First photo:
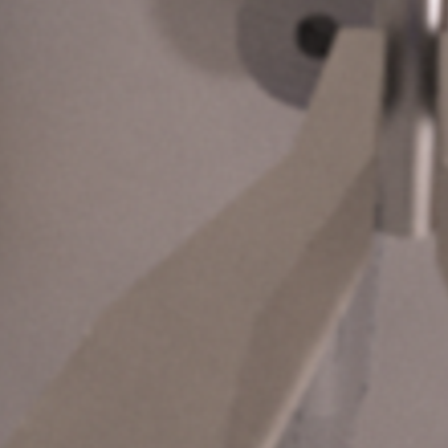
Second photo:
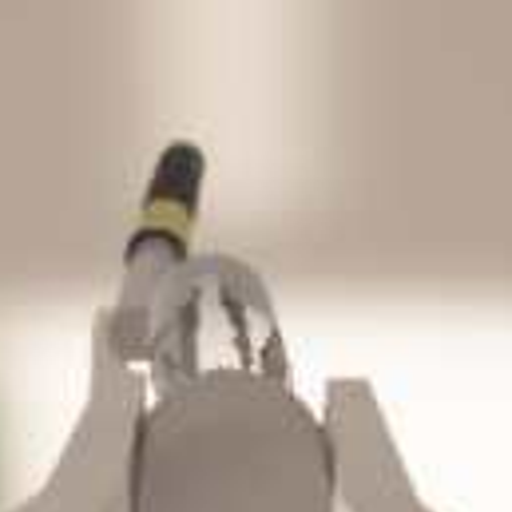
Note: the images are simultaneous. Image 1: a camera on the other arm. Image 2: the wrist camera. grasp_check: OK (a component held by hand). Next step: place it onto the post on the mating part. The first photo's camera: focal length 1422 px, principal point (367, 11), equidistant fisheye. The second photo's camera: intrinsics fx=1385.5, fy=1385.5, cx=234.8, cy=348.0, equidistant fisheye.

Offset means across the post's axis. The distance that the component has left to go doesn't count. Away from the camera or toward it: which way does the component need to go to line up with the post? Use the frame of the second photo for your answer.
away
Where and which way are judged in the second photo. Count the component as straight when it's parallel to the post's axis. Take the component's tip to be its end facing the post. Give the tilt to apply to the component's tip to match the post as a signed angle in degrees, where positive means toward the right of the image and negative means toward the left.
+3°
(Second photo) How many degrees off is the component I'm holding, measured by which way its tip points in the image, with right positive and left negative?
-3°
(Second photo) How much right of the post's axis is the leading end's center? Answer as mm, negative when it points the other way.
9
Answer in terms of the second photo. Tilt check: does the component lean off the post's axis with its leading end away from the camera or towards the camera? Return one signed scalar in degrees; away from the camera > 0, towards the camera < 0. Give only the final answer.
1
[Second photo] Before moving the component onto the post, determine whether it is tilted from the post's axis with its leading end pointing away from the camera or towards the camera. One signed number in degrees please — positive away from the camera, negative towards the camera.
1
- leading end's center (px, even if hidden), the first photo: (314, 208)
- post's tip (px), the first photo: (404, 221)
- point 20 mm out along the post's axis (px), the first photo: (397, 379)
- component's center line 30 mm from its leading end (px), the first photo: (296, 431)
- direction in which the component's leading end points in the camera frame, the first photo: [0.09, -0.94, -0.32]
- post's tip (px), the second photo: (136, 335)
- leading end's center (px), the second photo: (211, 313)
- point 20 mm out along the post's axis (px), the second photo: (123, 386)
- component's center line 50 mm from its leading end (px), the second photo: (228, 457)
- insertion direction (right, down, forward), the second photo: [0.01, -0.31, 0.95]
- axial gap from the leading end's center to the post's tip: 1 mm
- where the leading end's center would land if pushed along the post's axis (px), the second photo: (212, 312)
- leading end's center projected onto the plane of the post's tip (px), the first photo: (314, 203)
